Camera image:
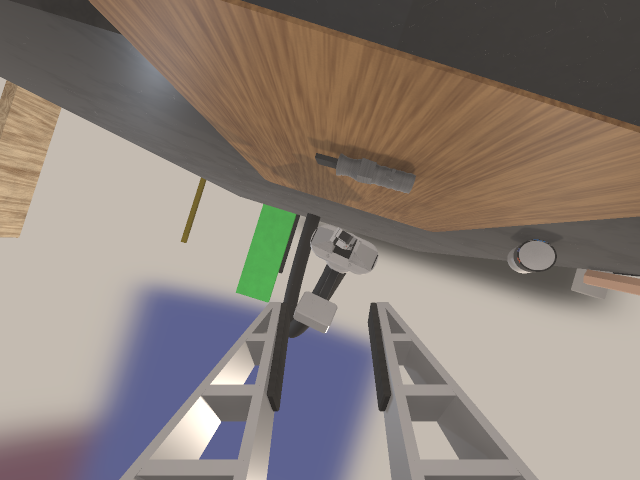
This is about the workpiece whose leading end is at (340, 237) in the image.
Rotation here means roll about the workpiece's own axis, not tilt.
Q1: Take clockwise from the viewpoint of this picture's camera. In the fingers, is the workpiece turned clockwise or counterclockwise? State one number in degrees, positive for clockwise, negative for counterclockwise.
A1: 10
